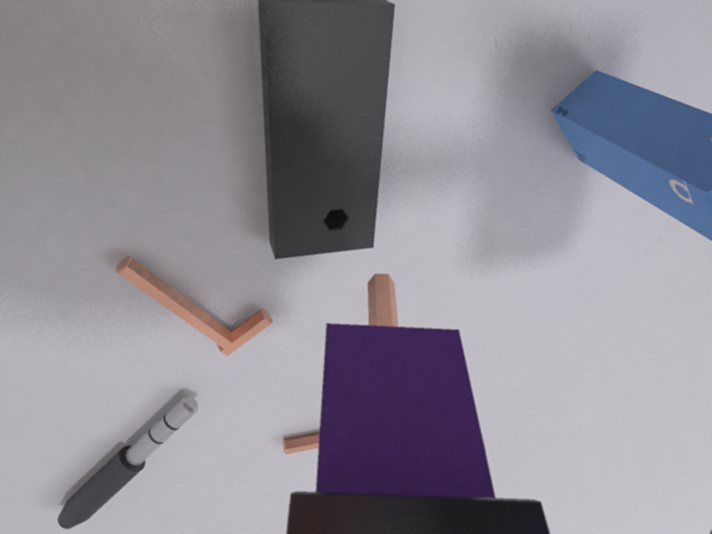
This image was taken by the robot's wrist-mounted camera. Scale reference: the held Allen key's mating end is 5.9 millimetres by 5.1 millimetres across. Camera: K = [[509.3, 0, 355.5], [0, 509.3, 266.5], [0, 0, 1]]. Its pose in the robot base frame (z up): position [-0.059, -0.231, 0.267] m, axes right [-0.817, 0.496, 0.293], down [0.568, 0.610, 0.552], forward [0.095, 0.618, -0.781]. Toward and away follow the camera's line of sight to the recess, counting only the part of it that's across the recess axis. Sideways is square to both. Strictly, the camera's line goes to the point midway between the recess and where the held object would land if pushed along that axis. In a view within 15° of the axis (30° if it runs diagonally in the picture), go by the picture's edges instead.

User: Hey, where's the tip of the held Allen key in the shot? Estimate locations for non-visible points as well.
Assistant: [380, 281]
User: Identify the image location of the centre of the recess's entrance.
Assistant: [336, 220]
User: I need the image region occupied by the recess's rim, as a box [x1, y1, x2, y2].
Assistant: [324, 210, 347, 230]
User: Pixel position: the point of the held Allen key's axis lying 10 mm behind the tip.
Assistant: [382, 313]
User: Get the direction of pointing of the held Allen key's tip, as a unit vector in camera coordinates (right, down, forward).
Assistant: [0.00, -0.63, 0.78]
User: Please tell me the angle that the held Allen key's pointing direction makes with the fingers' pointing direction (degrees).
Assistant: 0°
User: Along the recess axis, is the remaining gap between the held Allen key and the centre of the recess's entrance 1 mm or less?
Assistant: no
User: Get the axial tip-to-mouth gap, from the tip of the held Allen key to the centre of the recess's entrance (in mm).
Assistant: 29.6 mm
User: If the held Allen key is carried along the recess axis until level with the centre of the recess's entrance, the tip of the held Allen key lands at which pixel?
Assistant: [344, 217]
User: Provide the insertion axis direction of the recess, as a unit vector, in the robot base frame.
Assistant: [0.00, 0.00, -1.00]
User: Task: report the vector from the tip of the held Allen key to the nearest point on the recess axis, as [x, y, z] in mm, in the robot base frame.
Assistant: [2.0, -0.7, 0.0]
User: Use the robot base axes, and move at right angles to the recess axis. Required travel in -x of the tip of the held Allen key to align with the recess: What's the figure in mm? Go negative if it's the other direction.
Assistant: -2.0
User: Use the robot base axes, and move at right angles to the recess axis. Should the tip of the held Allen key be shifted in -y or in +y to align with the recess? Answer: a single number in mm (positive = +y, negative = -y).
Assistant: -0.7
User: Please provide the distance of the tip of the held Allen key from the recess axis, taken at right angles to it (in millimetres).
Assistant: 2.1 mm
